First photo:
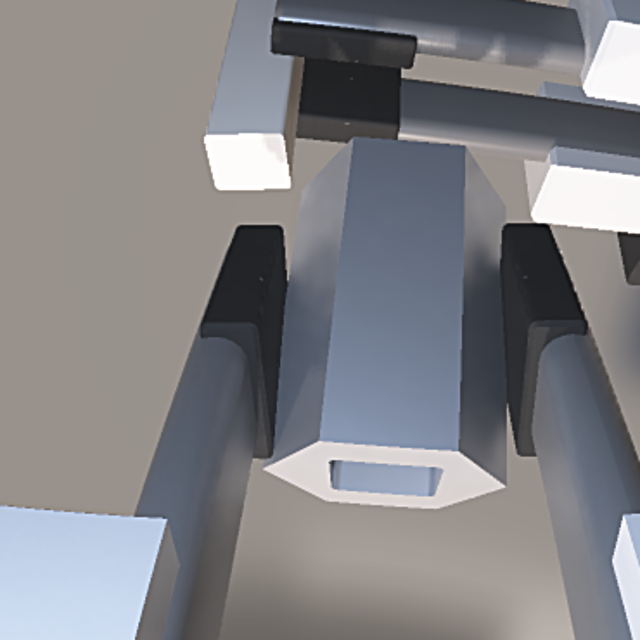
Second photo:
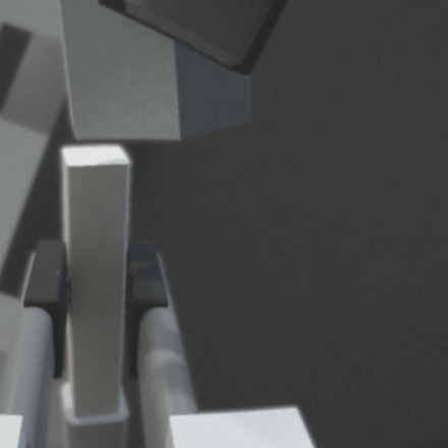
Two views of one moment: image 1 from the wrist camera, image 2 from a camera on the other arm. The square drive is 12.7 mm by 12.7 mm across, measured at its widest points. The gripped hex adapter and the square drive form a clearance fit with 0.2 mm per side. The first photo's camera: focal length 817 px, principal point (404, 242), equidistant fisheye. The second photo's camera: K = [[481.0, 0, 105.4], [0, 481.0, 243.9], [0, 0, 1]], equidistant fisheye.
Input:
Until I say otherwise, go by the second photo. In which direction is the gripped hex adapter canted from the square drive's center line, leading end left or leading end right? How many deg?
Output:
Right, 6°
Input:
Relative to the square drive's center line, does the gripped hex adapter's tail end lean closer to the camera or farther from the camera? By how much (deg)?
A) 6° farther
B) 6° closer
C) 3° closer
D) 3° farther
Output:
D
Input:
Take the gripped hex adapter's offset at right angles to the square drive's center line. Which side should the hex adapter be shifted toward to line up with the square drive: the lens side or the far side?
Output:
the far side
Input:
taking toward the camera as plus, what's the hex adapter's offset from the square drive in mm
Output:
+23 mm
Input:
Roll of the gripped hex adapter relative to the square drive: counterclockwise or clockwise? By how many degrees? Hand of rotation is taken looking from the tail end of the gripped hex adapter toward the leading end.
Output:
Clockwise, 3°
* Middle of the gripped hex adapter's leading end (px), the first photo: (404, 195)
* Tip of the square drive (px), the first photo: (248, 162)
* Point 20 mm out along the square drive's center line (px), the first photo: (233, 261)
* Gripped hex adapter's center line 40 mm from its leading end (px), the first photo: (385, 465)
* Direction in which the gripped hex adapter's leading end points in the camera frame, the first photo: [0.06, -0.84, 0.54]
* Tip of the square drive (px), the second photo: (94, 155)
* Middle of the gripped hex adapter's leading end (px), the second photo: (155, 122)
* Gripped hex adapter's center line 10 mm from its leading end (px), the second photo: (150, 58)
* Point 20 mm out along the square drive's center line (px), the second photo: (95, 59)
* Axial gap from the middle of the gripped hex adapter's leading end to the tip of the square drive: 13 mm
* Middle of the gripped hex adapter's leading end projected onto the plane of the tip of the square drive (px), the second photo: (151, 198)
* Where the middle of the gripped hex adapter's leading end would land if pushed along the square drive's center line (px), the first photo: (403, 134)
